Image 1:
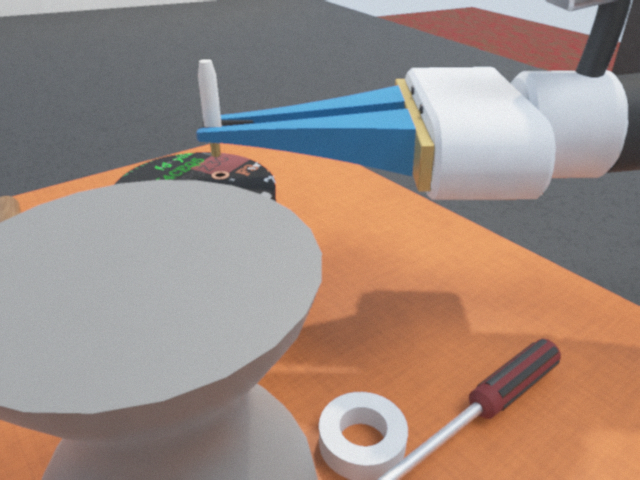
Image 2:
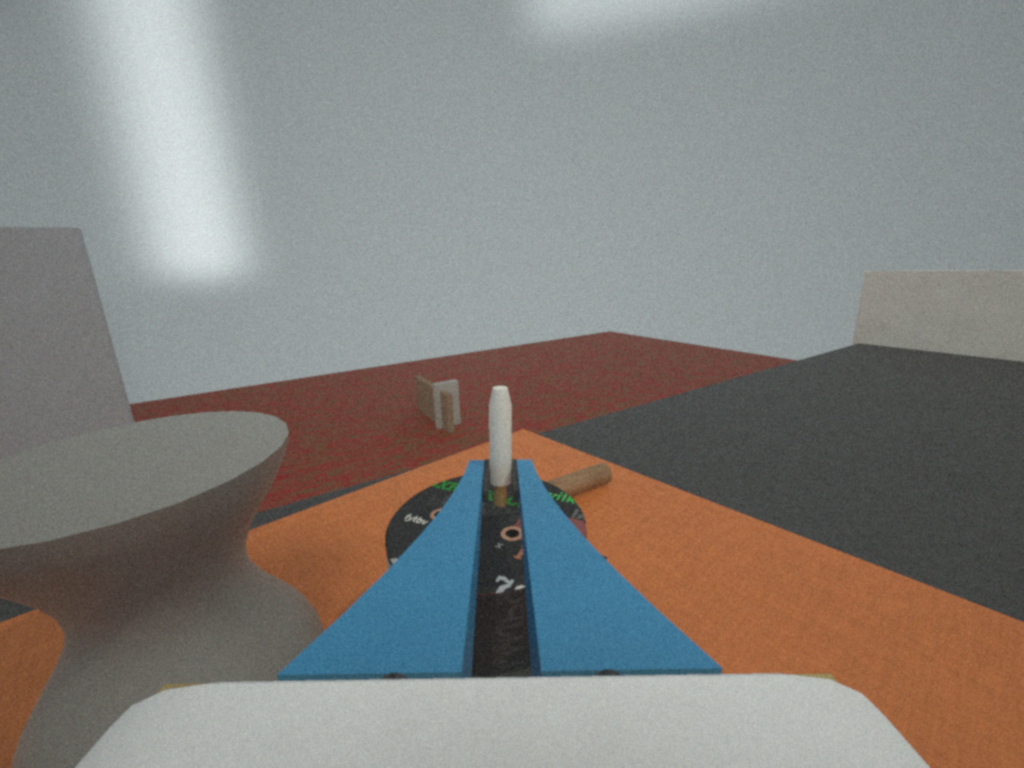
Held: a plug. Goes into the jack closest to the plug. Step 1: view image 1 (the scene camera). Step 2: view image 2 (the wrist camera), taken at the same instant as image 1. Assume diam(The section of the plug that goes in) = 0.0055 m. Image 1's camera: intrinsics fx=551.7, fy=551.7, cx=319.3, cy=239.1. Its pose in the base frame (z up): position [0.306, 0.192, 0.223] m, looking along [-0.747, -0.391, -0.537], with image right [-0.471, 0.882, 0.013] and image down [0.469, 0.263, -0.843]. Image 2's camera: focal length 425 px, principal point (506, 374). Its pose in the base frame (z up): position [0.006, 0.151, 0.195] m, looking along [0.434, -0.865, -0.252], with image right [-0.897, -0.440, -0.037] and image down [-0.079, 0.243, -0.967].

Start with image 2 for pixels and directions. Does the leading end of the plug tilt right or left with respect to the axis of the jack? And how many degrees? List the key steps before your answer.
Leading end at (500, 505)
50 mm back along its center line: (500, 390)
If it were straight, that would be at (495, 392)
The difference has a component of 4.7 px right
At about 2.53 px/mm, that's 4.7 / 2.53 = 1.9 mm
Its rear end leans asin(1.9 / 50) = 2° that way, so its leading end points left
So: left, 2 degrees

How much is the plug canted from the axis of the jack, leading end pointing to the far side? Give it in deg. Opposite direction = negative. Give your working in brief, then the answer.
If it were straight, the plug would be seen about 58° from end-on
It's seen about 60° from end-on
Its rear end leans 60 - 58 = 2° to the far side, so its leading end points to the near side
So: -2

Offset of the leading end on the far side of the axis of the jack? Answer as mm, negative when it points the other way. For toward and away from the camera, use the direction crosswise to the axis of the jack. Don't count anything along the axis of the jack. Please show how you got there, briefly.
Image 2: leading end at (500, 505), jack at (512, 533)
Image 1: leading end at (216, 156), jack at (220, 175)
Let g be the gap along the axis, d the offset away from image 2's camera, and s the offset to the right in image 2
s ≈ -4.5 mm
In image 2 it looks 11.4 mm out along the axis: 0.82 g + 0.58 d + 0.01 s = 11.4
In image 1 it looks -1.2 mm across the axis (right is positive): -0.98 d + 0.2 s = -1.2
Solving: g = 13.7 mm, d = 0.3 mm
So: 0.3
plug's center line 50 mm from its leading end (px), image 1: (205, 63)
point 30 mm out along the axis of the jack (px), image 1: (215, 125)
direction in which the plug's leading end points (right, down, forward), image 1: [0.02, 0.86, 0.51]
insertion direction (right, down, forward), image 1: [-0.01, 0.84, 0.54]
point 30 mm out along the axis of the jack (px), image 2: (509, 470)
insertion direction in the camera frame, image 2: [0.04, 0.97, 0.25]
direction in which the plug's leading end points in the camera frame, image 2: [0.00, 0.97, 0.22]
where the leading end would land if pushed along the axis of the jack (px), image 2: (502, 533)
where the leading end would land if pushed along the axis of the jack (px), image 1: (218, 178)
